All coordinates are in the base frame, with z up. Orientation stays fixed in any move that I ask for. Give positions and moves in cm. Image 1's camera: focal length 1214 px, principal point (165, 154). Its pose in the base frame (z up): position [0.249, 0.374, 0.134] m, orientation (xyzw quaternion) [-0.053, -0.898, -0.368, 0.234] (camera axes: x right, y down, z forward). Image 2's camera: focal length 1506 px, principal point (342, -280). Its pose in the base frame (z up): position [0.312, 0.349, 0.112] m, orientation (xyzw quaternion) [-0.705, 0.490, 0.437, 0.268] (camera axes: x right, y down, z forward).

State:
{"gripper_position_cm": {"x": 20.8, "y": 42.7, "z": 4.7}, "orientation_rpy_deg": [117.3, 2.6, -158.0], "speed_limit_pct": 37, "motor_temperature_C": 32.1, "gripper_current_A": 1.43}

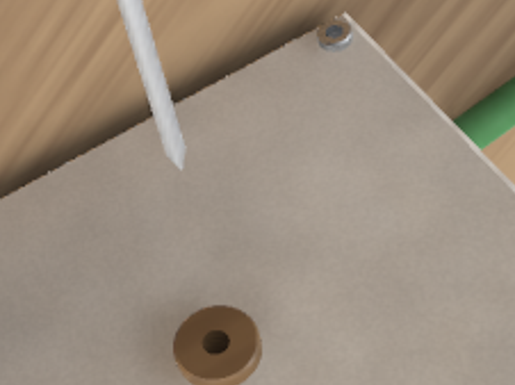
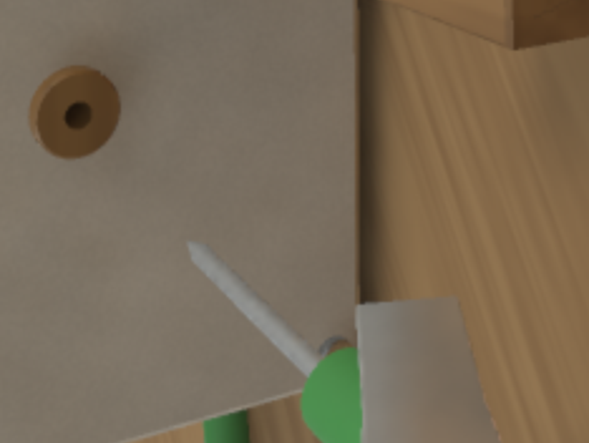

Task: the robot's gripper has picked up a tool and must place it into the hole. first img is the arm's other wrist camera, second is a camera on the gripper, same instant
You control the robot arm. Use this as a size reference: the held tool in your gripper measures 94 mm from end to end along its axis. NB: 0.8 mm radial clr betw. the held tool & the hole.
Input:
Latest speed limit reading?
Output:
37%
